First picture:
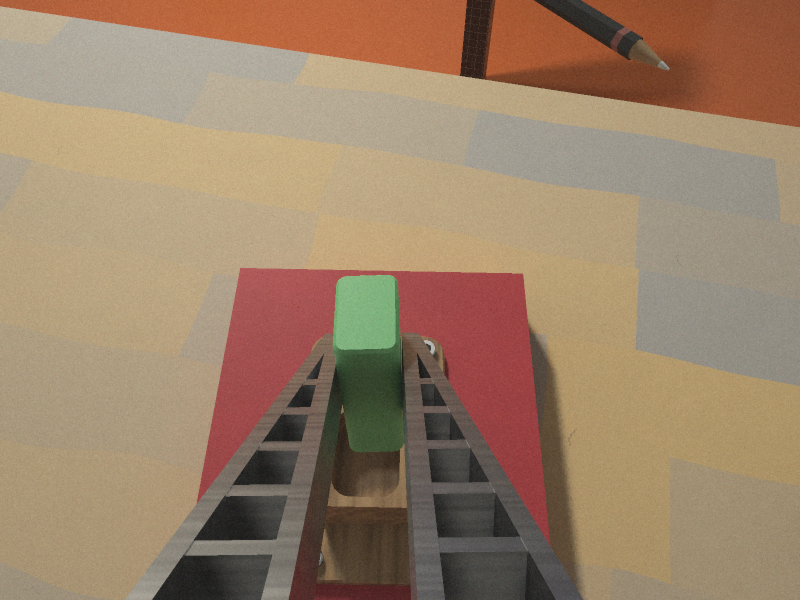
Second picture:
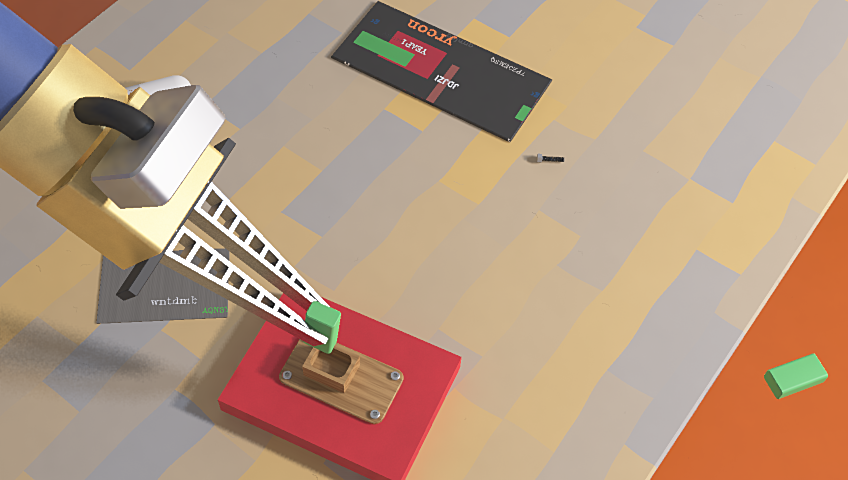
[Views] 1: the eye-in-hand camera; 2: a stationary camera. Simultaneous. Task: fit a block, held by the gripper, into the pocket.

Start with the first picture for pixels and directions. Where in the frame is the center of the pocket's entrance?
(366, 451)
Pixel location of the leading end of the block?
(377, 415)
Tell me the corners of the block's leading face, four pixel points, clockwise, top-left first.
(354, 383), (400, 381), (401, 450), (351, 451)
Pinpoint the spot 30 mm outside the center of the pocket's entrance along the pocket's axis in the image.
(362, 396)
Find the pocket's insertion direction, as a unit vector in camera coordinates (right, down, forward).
[-0.01, 0.58, 0.82]
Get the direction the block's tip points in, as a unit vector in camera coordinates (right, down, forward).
[0.03, 0.65, 0.76]
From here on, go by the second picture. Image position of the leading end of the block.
(319, 341)
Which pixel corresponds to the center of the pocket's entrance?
(331, 361)
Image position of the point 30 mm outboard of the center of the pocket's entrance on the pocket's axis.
(329, 339)
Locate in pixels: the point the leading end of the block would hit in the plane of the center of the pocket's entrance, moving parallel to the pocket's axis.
(322, 362)
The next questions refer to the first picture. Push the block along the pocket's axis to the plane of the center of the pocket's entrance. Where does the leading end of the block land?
(379, 467)
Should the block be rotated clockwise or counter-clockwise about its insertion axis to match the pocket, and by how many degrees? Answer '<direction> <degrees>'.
clockwise 2
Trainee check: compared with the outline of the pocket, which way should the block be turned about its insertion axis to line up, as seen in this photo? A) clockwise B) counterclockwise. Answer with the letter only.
A
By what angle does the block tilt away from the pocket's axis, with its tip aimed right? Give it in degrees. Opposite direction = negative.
2
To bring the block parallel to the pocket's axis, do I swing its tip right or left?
Left
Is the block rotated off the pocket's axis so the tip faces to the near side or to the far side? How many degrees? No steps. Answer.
Near side, 6°
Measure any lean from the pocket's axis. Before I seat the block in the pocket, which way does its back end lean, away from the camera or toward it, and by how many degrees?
Away from the camera, by 6 degrees.
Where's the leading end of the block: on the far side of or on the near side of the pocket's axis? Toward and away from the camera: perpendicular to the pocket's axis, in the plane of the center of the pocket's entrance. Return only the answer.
Near side
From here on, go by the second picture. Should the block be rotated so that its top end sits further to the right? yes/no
no
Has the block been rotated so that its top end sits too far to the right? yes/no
yes
